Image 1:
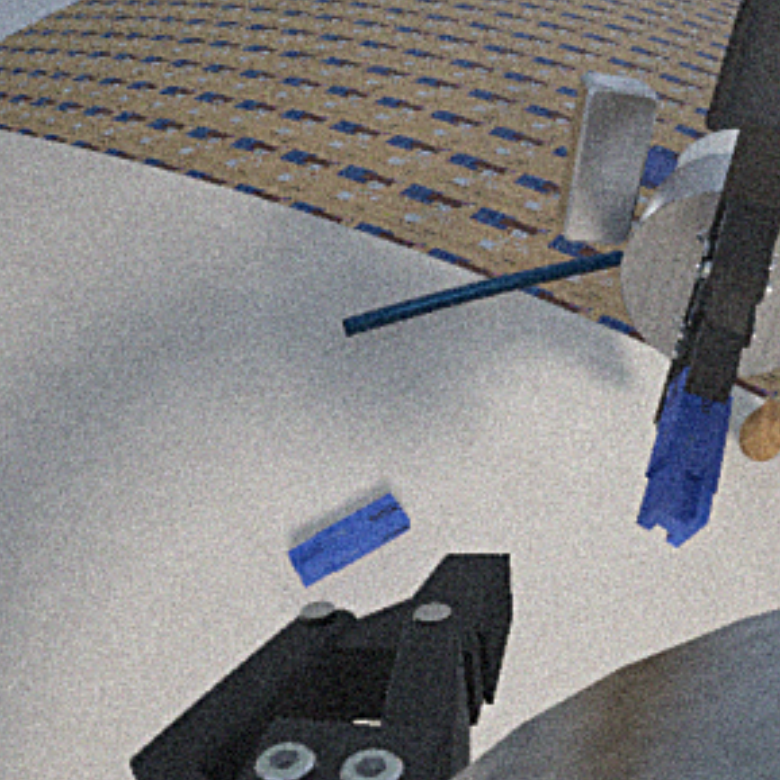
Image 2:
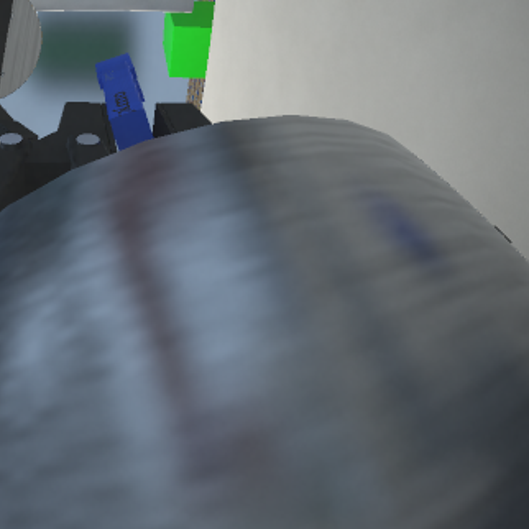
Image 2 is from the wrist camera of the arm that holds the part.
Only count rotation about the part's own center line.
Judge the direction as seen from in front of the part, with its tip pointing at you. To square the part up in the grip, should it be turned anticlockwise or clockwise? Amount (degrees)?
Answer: 21° anticlockwise
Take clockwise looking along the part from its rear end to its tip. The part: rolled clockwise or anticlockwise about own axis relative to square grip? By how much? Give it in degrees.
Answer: 21° anticlockwise
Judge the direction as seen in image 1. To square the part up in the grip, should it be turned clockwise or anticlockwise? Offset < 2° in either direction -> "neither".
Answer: Anticlockwise
